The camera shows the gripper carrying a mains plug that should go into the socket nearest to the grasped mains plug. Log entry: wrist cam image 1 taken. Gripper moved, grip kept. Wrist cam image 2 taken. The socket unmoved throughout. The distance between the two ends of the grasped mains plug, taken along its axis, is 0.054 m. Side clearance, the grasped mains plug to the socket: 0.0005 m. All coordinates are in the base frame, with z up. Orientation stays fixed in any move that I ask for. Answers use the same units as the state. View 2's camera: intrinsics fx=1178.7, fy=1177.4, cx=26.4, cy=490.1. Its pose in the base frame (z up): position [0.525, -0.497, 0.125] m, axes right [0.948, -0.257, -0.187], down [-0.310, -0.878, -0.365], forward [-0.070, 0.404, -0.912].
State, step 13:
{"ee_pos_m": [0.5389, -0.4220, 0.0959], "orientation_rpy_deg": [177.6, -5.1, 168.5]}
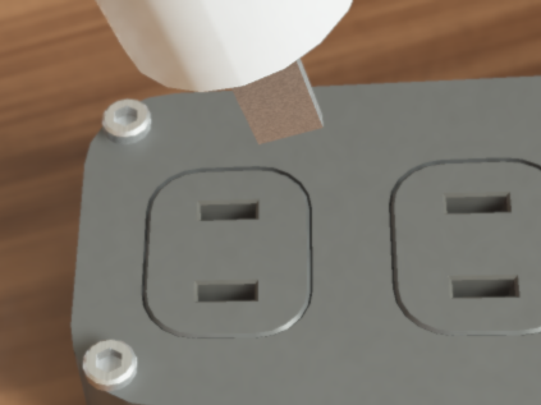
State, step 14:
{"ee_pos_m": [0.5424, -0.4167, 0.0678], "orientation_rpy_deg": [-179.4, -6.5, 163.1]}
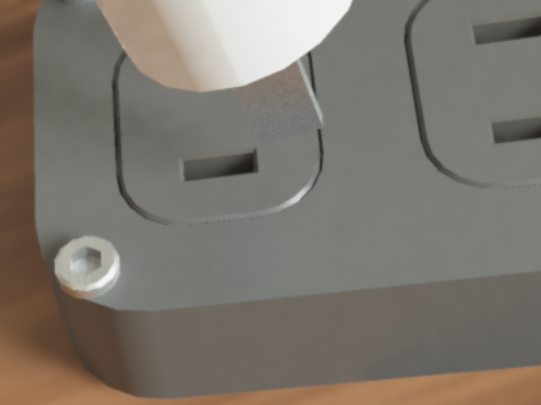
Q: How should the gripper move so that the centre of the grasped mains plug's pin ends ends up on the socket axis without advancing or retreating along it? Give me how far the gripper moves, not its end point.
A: [-0.0063, 0.0048, 0.0000]

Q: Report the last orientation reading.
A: [-179.4, -6.5, 163.1]

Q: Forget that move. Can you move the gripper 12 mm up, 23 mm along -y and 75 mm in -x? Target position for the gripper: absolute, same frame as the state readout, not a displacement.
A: [0.4674, -0.4397, 0.0798]
